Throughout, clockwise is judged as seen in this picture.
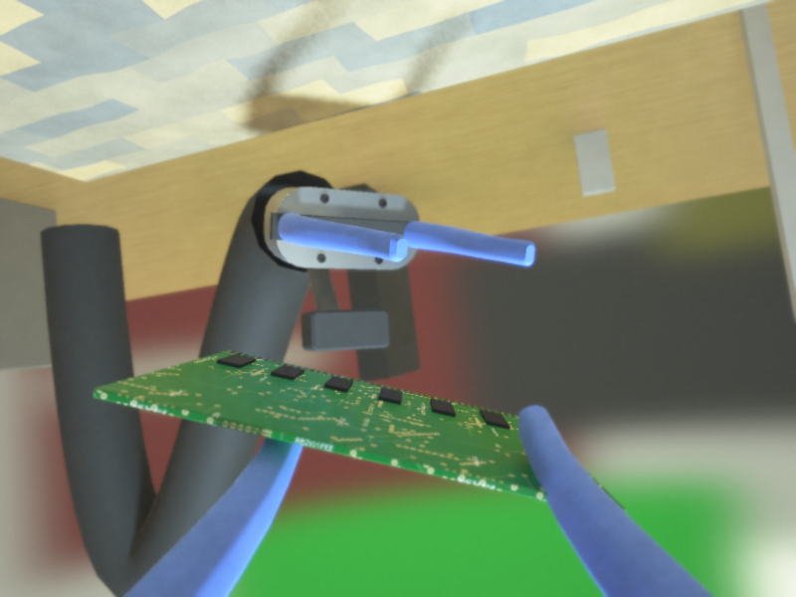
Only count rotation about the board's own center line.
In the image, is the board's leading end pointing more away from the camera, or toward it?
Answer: away
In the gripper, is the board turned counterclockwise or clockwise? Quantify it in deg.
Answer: clockwise, 13°
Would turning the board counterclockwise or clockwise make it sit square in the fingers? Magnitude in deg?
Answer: counterclockwise, 13°
